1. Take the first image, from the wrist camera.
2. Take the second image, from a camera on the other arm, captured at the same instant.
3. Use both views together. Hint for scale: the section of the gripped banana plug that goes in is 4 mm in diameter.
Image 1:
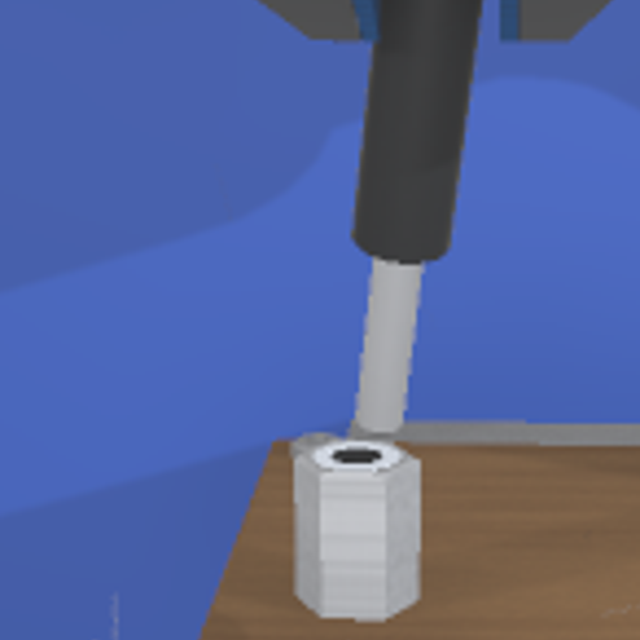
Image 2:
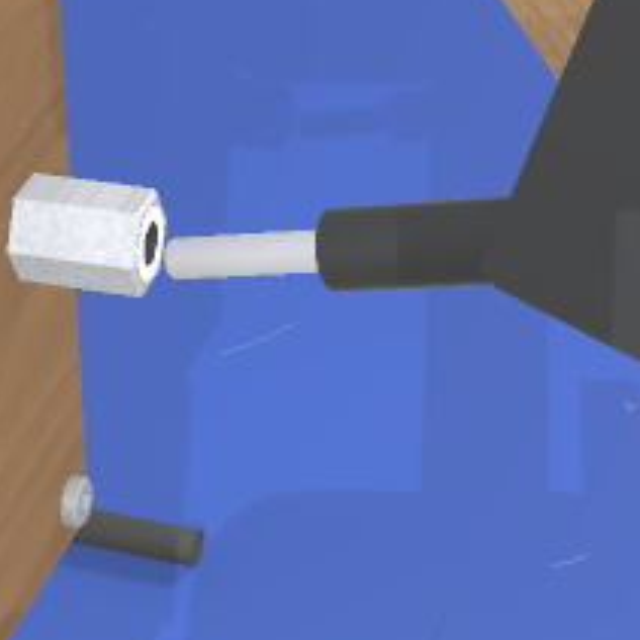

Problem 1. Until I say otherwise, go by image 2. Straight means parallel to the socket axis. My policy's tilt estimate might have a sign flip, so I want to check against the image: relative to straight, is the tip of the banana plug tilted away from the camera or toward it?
The tip is tilted away from the camera.

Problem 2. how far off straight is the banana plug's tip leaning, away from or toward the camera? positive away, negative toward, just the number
+14°

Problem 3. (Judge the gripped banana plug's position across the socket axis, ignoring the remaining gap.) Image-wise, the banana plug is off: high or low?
Low

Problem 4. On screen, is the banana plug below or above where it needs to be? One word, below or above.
below

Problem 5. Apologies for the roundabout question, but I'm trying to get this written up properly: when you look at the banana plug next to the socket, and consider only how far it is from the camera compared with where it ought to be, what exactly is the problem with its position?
It's too close to the camera

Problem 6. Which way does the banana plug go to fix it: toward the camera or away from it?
Away from the camera, 1.4 mm.

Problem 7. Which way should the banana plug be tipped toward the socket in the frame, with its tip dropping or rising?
rising

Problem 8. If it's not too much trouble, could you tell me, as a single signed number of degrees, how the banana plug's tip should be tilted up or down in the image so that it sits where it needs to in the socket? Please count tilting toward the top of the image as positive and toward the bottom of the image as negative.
+10°
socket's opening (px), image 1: [356, 456]
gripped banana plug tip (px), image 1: [378, 425]
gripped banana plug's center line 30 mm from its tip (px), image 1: [417, 103]
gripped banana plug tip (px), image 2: [170, 259]
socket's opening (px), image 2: [150, 243]
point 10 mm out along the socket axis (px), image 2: [248, 257]
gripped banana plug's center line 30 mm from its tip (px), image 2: [450, 243]
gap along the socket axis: 2.6 mm
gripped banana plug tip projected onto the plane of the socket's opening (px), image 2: [144, 255]
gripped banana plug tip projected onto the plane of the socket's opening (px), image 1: [378, 455]

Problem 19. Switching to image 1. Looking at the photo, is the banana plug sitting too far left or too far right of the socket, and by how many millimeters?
Too far right, 1.8 mm
